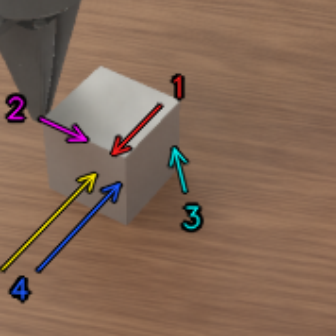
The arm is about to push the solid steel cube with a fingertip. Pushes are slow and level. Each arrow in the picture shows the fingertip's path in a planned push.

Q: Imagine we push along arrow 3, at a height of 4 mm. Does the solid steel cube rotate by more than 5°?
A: Yes.
